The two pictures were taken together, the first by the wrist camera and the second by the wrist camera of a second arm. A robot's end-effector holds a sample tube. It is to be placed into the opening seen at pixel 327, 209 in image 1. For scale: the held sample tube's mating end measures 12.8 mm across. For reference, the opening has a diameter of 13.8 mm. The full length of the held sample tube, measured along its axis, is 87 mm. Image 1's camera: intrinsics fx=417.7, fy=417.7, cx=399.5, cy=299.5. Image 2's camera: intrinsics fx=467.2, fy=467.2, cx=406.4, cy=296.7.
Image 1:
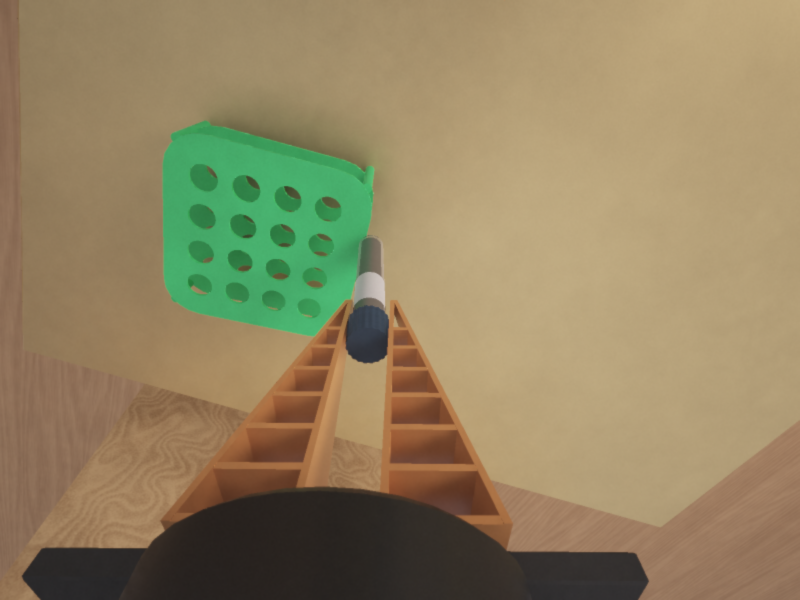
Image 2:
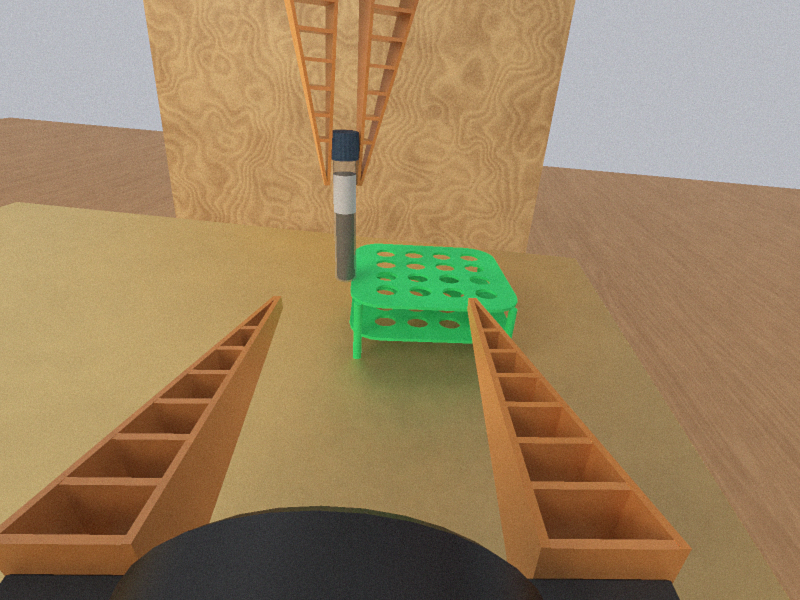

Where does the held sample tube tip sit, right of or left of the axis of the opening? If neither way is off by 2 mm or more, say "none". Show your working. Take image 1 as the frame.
Tip at (371, 245), opening at (327, 209)
Gap along the axis ≈ 0.3 mm
Pushed straight in, it lands at (371, 245)
Its miss has a component of 49.8 px right
Scale that way ≈ 1.95 px/mm
Offset = 49.8 / 1.95 = 25.5 mm
Answer: right
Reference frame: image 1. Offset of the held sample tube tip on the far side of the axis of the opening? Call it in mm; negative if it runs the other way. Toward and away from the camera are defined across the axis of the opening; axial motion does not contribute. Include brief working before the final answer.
Image 1: tip at (371, 245), opening at (327, 209)
Image 2: tip at (346, 278), opening at (387, 289)
Let g be the gap along the axis, d the offset away from image 1's camera, and s the offset to the right in image 1
s ≈ 25.5 mm
In image 1 it looks 8.5 mm out along the axis: 0.35 g + 0.92 d - 0.16 s = 8.5
In image 2 it looks 5.6 mm out along the axis: 0.9 g + 0.43 d - 0.02 s = 5.6
Solving: g = 0.3 mm, d = 13.6 mm
Answer: 13.6
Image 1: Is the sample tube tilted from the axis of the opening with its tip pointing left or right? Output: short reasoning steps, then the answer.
Tip at (371, 245)
50 mm back along its center line: (369, 292)
If it were straight, that would be at (366, 292)
The difference has a component of 3.1 px right
At about 2.33 px/mm, that's 3.1 / 2.33 = 1.3 mm
Its tail end leans asin(1.3 / 50) = 1° that way, so its tip points left
Answer: left
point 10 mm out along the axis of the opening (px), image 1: (325, 216)
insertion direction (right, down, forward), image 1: [-0.02, -0.51, 0.86]
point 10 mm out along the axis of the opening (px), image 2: (388, 274)
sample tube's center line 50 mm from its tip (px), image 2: (344, 199)
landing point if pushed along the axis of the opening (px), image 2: (346, 278)
